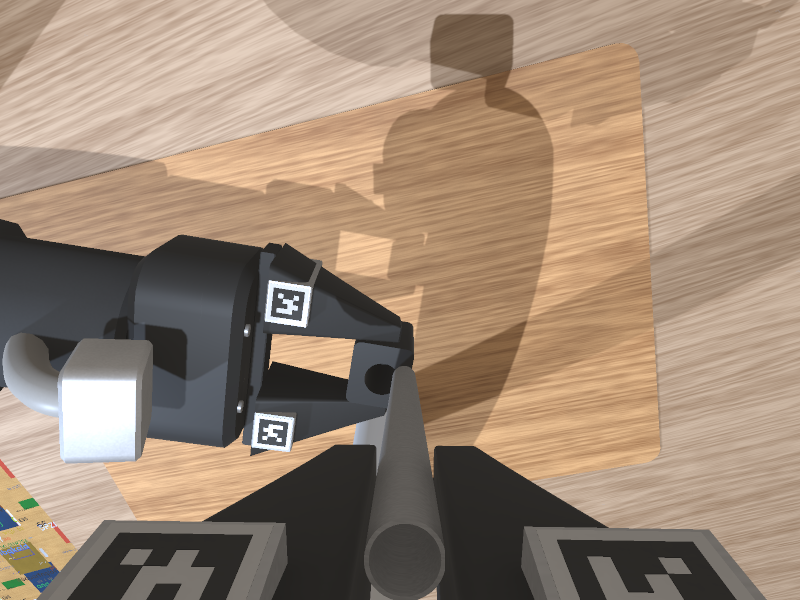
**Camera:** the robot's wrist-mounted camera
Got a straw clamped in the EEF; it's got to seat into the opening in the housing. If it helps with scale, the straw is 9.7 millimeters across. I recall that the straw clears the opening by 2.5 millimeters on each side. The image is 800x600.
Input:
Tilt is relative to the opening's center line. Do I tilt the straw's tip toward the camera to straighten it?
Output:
Yes.
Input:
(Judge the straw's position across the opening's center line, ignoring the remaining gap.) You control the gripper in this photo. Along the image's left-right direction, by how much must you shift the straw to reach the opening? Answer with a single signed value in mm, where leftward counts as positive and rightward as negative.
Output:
+9 mm
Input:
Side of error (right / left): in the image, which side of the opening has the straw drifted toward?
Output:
Right
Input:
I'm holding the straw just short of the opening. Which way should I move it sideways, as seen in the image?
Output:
Left.
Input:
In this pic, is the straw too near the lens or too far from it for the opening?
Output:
Too near
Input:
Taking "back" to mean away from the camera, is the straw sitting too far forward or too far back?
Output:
too far forward
